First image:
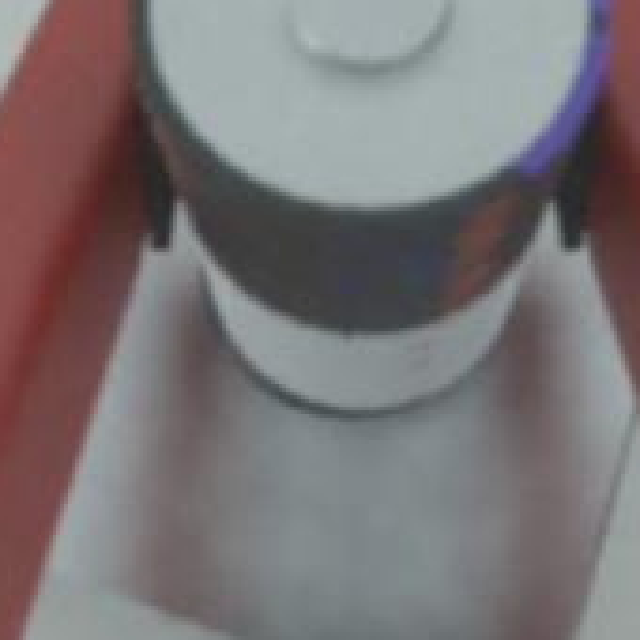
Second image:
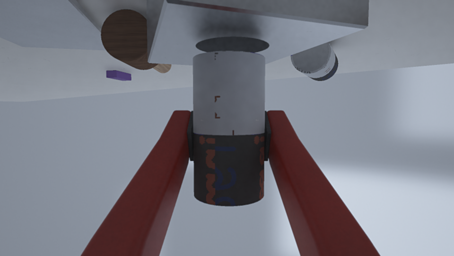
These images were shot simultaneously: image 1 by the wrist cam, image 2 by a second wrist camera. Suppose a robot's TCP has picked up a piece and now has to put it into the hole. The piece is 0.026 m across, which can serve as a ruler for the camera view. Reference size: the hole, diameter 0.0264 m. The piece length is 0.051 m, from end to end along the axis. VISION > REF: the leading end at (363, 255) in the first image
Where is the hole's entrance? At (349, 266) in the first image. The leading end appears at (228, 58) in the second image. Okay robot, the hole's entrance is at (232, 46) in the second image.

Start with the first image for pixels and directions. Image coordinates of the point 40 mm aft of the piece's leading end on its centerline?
(367, 71)
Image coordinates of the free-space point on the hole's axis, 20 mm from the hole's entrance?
(348, 195)
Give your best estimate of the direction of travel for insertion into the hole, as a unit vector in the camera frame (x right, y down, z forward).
[0.00, 0.39, 0.92]
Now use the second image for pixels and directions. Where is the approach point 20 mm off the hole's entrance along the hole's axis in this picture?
(232, 102)
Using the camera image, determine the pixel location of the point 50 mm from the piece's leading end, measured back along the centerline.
(228, 194)
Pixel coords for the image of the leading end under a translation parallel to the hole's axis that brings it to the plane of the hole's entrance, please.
(229, 46)
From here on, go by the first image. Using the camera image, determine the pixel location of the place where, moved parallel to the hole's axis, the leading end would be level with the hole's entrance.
(363, 268)
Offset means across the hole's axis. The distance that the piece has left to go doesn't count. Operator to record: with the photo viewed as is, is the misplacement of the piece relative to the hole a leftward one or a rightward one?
Rightward
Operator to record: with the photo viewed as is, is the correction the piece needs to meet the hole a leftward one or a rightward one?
Leftward
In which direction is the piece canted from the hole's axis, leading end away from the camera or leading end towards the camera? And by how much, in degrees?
0°
